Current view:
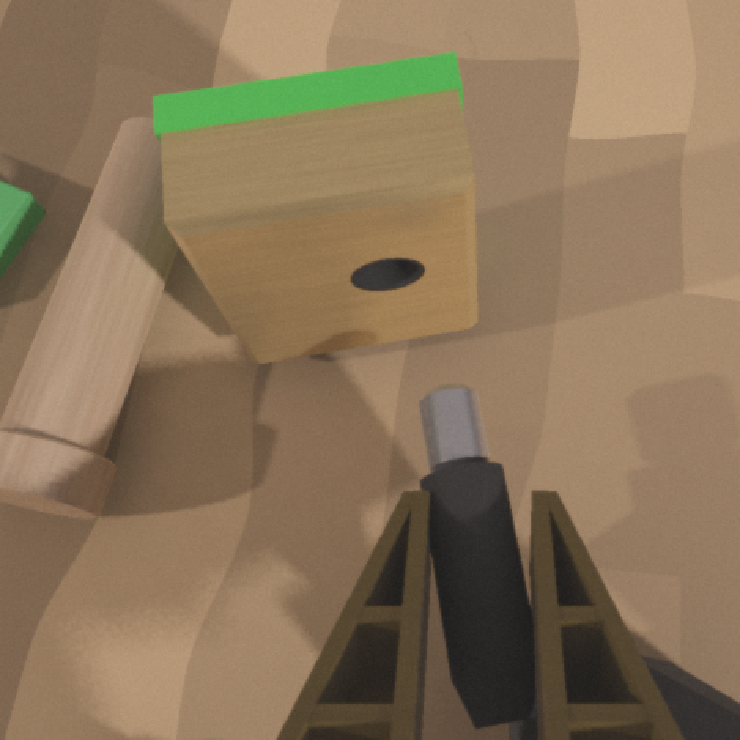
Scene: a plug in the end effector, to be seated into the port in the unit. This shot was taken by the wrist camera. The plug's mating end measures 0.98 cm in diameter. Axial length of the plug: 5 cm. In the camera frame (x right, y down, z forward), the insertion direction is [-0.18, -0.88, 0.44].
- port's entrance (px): [387, 274]
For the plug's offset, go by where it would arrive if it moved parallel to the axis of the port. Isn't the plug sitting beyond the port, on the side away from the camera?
Yes
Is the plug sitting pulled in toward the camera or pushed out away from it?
Pushed out away from the camera, 11.6 mm.
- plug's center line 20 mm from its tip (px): [468, 512]
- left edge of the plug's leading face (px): [426, 394]
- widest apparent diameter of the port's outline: 65 px
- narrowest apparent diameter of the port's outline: 27 px
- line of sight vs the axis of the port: 65 deg
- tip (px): [446, 390]
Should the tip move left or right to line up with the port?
left
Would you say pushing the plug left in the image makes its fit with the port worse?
No
